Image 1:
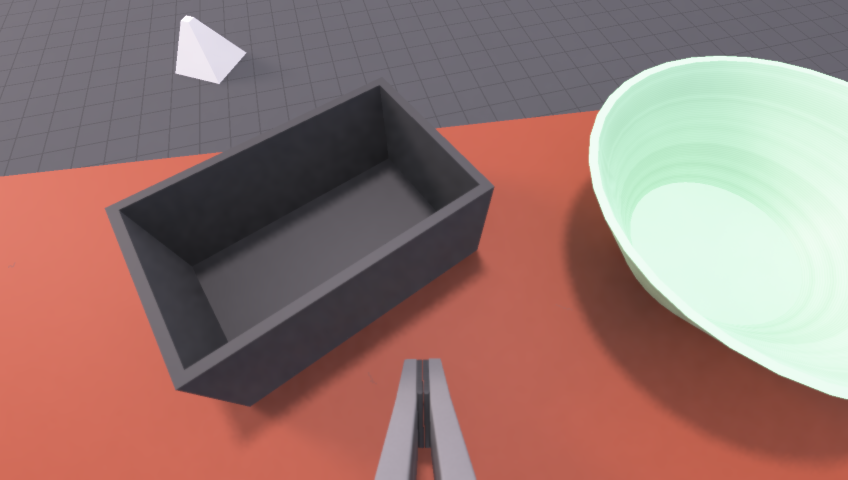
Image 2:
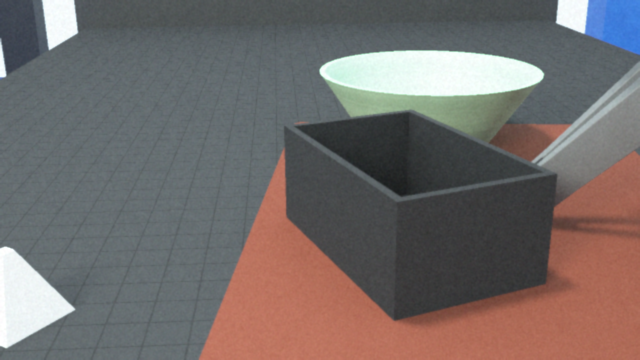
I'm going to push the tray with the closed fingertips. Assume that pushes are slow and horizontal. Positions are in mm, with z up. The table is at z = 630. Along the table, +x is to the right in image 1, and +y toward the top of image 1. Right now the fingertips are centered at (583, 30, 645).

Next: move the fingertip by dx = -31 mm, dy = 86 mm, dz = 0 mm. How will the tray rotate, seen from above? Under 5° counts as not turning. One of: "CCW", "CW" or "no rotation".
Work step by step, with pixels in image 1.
The push goes from (423, 384) to (361, 201).
In image 1, it goes mostly up.
The center of mass is at (323, 238). Projected to the push's height, it's at (326, 244).
The push's line passes right of the center of mass.
Pushing up, right of the center of mass, turns it counterclockwise.
Answer: CCW
